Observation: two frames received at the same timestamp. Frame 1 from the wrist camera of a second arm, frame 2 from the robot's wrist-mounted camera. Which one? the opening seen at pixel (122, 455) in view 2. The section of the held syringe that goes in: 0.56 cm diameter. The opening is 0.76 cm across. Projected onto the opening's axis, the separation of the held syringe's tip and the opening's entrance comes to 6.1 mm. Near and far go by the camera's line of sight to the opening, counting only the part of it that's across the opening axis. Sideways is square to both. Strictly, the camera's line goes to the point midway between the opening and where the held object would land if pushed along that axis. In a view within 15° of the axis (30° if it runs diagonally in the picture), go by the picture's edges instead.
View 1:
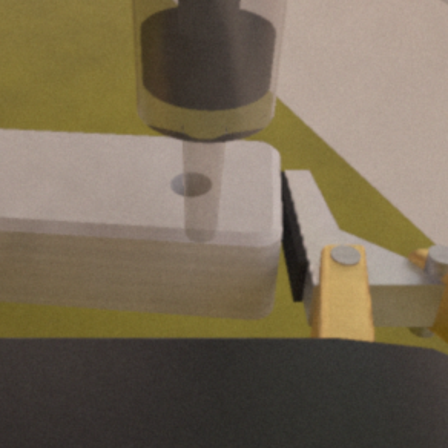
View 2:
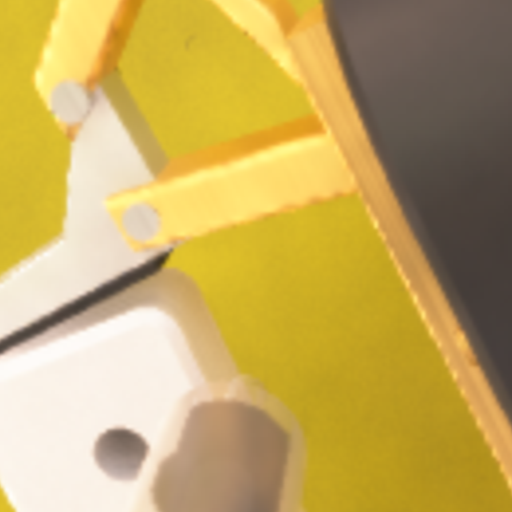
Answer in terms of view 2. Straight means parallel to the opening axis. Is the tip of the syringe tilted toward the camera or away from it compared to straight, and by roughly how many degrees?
Away from the camera, 3°
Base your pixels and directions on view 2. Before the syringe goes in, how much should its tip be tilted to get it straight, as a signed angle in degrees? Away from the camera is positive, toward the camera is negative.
-3°
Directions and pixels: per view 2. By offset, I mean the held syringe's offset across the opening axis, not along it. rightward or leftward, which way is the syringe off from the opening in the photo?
rightward
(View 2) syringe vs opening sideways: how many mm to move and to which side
11.8 mm, left
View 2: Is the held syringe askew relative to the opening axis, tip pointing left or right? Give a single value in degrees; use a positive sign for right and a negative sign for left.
0
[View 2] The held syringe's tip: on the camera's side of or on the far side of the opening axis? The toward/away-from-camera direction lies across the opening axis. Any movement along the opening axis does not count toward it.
camera's side
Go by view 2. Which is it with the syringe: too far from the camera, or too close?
Too close to the camera, 16.6 mm.
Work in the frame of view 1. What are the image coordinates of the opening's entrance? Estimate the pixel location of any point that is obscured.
x=191, y=184
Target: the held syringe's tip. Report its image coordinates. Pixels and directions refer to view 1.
x=200, y=232
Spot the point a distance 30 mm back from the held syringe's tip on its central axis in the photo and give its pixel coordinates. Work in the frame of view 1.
x=208, y=29
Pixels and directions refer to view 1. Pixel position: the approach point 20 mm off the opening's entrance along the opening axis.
x=189, y=80
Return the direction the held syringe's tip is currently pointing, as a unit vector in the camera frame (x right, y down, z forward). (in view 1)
[-0.02, 0.78, 0.62]
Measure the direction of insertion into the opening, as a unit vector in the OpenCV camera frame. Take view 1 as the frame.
[0.01, 0.81, 0.59]
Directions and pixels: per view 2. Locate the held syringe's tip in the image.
x=247, y=393
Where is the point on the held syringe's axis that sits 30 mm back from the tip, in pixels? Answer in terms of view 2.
x=222, y=487
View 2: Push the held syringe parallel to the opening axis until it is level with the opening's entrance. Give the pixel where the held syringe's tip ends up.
x=251, y=375
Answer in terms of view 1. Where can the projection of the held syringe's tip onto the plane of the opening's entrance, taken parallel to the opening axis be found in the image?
x=200, y=263
